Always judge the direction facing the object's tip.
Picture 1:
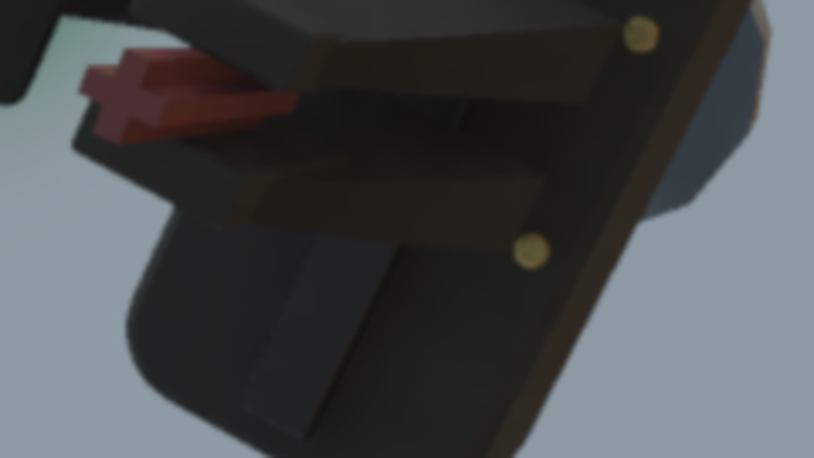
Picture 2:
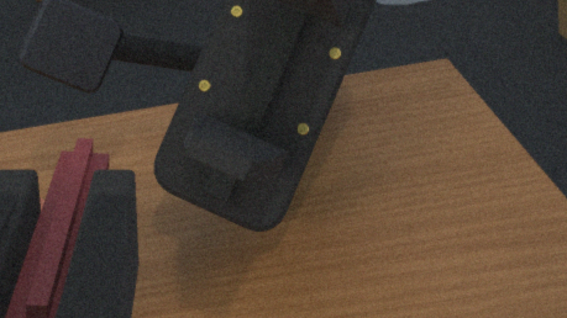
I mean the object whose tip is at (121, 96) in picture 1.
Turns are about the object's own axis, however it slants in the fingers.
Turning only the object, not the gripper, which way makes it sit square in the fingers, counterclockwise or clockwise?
clockwise
